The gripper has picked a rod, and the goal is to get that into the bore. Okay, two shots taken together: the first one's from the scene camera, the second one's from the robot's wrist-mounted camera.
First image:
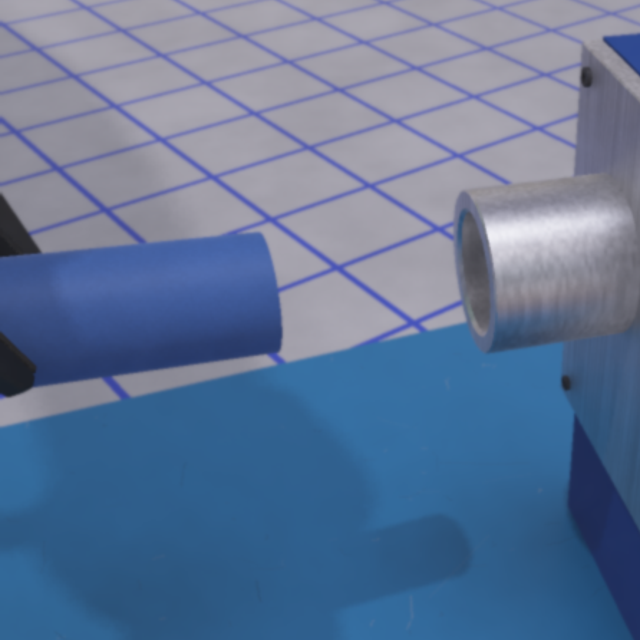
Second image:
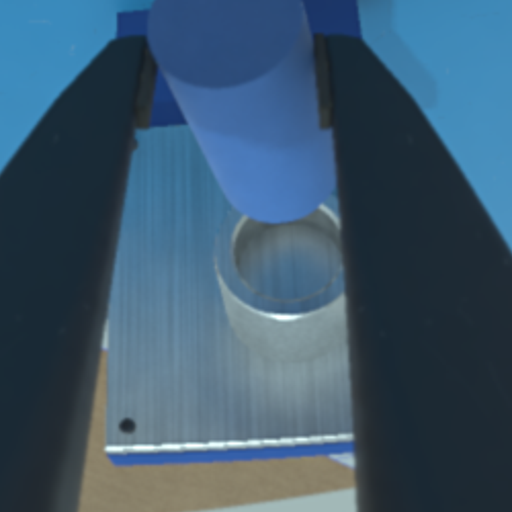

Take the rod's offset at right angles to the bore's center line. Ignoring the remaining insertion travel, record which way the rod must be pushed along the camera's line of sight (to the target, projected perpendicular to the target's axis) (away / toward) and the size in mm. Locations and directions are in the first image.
Away, 1.0 mm
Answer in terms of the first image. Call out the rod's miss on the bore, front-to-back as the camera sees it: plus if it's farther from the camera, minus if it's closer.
-1.0 mm
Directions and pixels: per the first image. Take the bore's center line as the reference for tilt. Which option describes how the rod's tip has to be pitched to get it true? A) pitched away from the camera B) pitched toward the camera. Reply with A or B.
B
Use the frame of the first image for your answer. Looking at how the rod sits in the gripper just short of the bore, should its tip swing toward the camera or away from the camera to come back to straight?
Its tip should swing 7° toward the camera.
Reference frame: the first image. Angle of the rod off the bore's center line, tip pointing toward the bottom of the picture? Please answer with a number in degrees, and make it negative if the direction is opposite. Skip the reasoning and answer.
1
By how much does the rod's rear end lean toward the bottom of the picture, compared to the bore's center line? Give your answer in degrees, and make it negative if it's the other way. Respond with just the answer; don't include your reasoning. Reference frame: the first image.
-1
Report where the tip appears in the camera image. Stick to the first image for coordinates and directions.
[268, 292]
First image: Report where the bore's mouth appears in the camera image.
[473, 273]
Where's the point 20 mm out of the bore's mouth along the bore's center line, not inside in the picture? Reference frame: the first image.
[377, 286]
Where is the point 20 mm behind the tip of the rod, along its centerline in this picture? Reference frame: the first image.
[162, 305]
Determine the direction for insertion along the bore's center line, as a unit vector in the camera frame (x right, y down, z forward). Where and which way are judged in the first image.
[0.96, -0.17, 0.24]
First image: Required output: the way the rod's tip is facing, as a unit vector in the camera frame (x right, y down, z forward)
[0.92, -0.18, 0.36]
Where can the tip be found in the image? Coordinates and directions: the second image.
[279, 164]
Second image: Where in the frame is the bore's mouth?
[288, 247]
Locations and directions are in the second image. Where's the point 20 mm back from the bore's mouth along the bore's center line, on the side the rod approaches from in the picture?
[284, 207]
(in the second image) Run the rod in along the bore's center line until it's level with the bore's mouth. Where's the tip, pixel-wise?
[288, 255]
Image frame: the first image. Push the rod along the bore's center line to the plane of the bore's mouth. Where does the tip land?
[473, 265]
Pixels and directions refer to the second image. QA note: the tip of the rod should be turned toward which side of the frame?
Left
